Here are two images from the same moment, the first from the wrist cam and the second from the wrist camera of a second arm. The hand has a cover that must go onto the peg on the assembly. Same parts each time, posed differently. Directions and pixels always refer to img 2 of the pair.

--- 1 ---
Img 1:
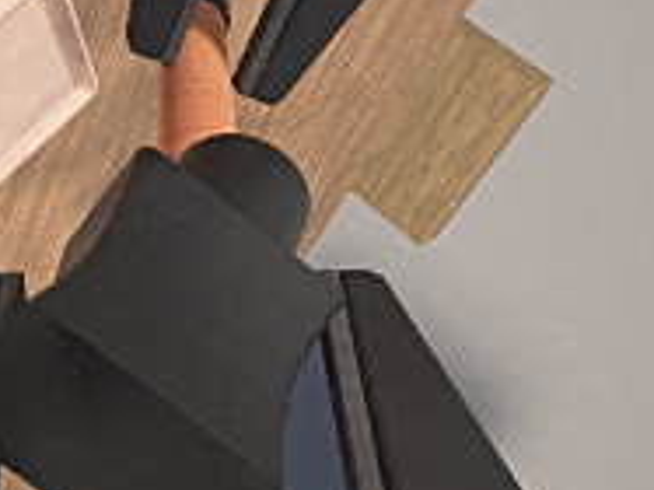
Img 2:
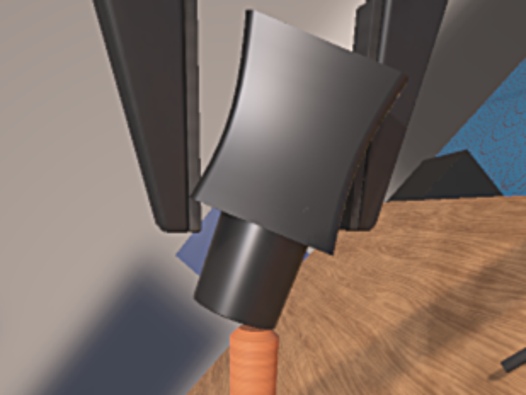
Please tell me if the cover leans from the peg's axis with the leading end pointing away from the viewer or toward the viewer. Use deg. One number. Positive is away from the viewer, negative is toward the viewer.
-3

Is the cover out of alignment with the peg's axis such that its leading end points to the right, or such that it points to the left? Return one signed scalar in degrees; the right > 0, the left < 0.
-20

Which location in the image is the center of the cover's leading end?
[234, 312]

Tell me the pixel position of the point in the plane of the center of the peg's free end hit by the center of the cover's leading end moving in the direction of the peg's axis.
[234, 330]

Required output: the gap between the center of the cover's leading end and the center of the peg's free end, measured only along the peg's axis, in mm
4 mm

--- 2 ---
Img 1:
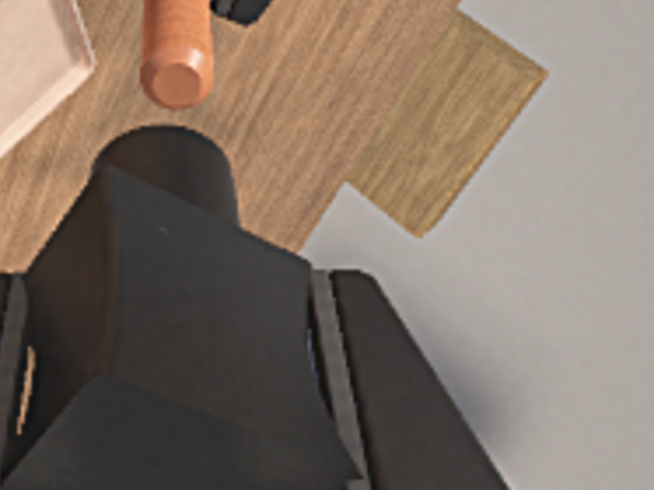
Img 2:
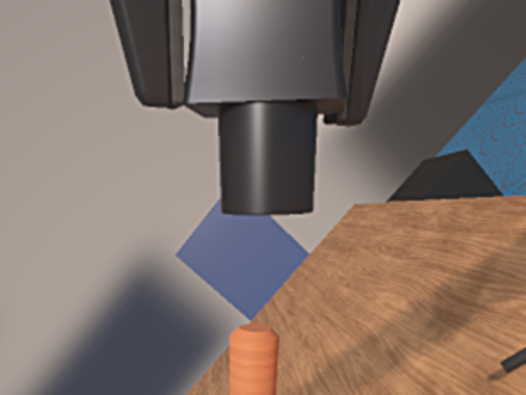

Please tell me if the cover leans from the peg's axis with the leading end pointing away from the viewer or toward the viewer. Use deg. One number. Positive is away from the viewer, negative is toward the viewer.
1

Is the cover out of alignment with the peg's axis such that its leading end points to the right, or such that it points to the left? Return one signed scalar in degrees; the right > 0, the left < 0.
2

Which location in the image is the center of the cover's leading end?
[267, 212]

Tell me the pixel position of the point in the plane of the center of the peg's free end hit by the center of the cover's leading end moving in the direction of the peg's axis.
[262, 325]

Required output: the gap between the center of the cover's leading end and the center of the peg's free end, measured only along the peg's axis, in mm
22 mm

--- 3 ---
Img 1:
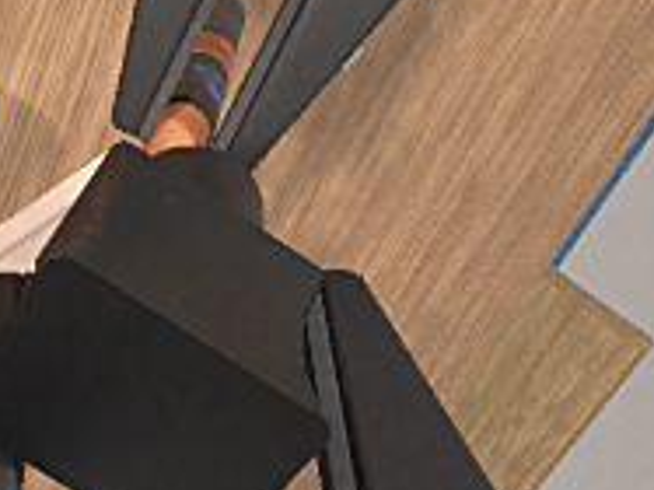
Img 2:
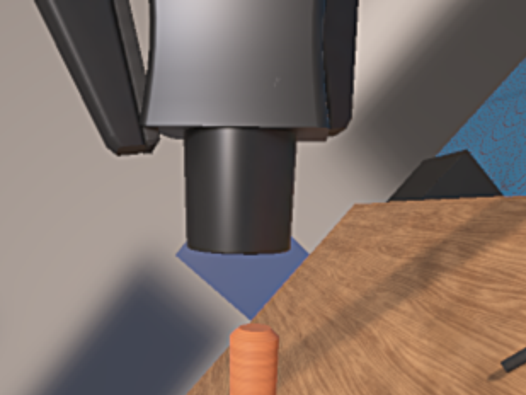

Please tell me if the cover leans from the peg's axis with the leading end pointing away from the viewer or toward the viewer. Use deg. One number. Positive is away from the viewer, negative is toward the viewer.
0

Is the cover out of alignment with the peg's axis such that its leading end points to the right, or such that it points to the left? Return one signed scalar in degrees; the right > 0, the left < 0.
0

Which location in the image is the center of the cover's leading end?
[238, 248]

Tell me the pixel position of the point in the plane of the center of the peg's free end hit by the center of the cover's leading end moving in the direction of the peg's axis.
[237, 343]

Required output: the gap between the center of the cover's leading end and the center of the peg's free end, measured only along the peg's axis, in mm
17 mm
